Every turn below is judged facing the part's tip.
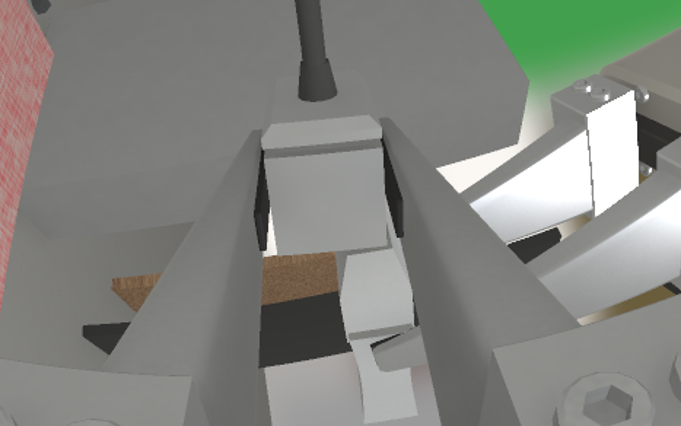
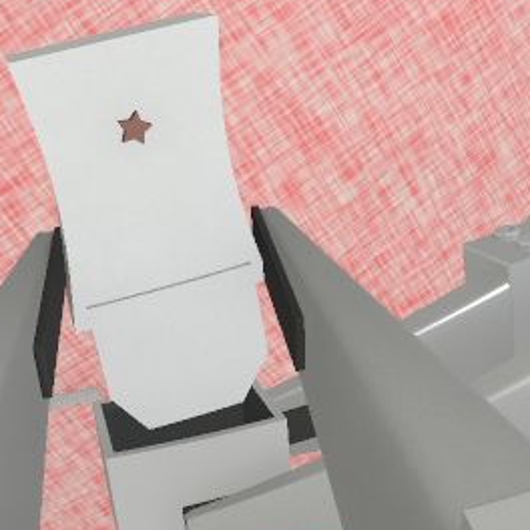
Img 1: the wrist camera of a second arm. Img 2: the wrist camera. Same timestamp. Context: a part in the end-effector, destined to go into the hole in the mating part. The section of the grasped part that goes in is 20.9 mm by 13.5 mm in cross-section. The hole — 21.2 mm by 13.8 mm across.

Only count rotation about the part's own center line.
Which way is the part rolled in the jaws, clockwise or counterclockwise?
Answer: Clockwise

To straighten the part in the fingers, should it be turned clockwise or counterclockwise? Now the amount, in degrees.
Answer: Counterclockwise, 9.5°
